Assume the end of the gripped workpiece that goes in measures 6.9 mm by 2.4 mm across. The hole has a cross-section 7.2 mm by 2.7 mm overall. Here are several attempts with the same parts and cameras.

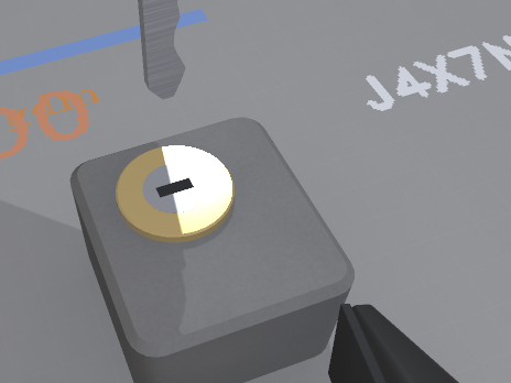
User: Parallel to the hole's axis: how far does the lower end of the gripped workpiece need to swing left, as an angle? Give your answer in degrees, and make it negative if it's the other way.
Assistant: 0

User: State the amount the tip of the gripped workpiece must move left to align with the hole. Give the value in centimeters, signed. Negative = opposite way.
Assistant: -0.09

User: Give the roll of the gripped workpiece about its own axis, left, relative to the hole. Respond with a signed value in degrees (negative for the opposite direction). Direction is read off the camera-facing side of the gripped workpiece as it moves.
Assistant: 0
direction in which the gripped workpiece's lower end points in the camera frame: [0.04, 0.54, 0.84]
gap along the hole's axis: 1.92 cm

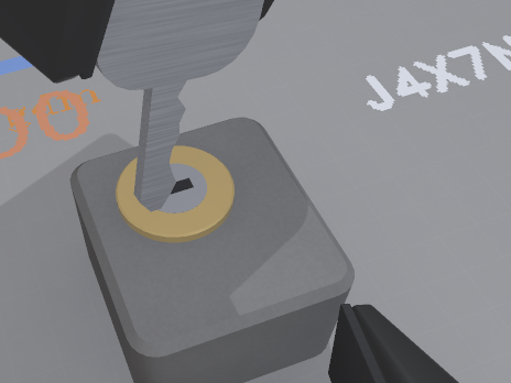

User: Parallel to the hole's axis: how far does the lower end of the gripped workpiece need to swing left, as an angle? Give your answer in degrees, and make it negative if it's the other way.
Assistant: -9

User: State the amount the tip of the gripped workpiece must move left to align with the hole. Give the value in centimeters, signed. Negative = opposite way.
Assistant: -0.43

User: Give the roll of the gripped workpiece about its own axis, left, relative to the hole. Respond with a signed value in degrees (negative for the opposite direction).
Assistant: -8
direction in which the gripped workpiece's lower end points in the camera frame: [-0.10, 0.65, 0.76]
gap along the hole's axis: 0.82 cm

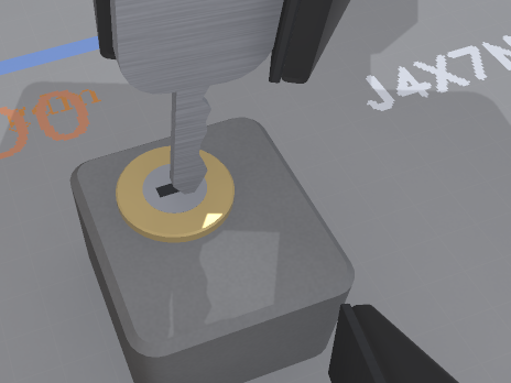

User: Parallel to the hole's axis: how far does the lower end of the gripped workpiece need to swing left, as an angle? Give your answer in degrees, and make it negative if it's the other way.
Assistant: -3

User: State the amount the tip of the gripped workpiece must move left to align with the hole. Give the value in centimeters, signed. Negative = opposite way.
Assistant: +0.26

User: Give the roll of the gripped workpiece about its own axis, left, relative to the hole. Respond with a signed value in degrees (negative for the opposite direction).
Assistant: +3
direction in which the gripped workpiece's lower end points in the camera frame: [0.00, 0.56, 0.83]
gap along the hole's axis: 0.02 cm

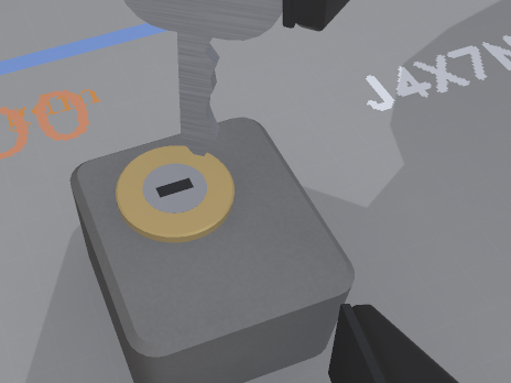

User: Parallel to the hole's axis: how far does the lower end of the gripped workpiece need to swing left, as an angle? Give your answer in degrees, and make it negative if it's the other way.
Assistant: +1

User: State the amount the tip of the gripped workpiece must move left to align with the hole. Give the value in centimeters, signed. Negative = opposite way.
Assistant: +0.51

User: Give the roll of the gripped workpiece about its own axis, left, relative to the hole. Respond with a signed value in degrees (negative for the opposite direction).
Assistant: +39
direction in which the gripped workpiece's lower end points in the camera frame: [0.06, 0.57, 0.82]
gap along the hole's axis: 0.78 cm

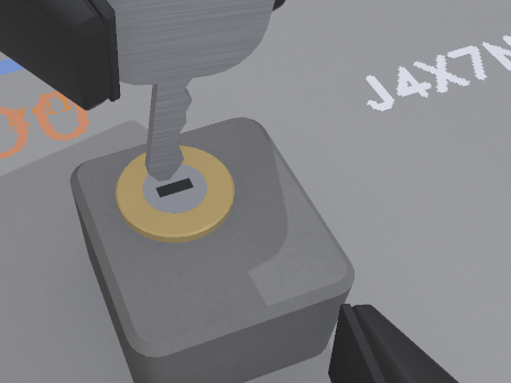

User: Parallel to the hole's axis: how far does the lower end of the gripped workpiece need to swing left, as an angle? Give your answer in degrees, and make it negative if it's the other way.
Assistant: -7

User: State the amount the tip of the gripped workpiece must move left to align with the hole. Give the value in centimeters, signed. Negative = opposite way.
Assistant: -0.22

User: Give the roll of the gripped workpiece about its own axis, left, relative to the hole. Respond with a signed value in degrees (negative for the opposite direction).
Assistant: +3
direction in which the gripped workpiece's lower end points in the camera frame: [-0.08, 0.49, 0.87]
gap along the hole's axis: 0.36 cm

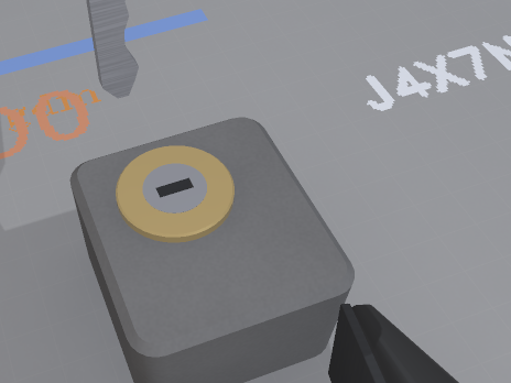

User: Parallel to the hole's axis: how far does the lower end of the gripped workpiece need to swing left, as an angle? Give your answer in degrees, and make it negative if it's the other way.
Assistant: 0

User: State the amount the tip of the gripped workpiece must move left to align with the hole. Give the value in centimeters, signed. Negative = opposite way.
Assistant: -0.85

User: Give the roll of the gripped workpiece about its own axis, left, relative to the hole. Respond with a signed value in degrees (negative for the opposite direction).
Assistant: 0
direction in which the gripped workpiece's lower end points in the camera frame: [0.05, 0.55, 0.84]
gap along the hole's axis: 1.90 cm

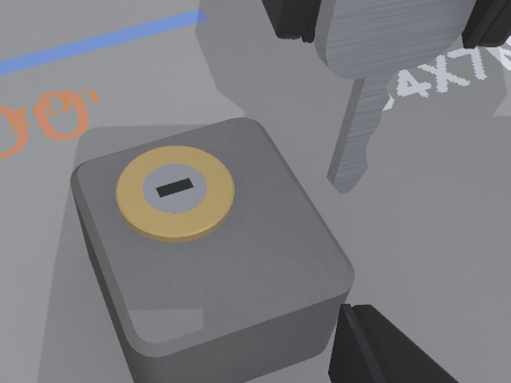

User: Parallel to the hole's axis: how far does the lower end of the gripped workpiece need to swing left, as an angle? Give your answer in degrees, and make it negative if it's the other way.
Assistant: -2

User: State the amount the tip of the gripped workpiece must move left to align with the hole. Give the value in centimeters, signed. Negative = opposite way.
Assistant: +3.21

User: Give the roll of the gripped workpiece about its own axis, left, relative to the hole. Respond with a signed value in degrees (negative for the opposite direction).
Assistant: 0
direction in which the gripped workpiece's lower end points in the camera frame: [-0.01, 0.65, 0.76]
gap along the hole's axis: 0.11 cm

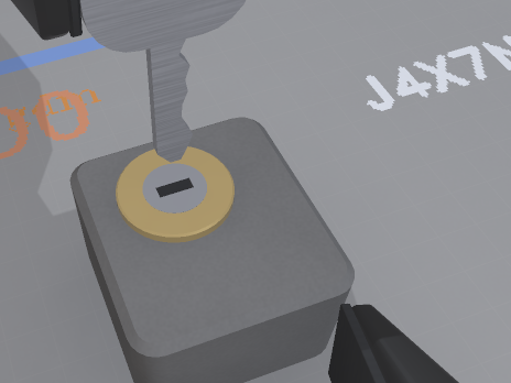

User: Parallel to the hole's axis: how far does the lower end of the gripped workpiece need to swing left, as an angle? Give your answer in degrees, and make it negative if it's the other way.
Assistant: 0

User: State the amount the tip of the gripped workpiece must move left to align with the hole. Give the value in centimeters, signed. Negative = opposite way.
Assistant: 0.00

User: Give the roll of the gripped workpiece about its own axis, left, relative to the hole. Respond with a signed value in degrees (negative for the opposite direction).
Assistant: 0
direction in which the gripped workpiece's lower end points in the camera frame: [0.05, 0.55, 0.84]
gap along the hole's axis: 0.90 cm
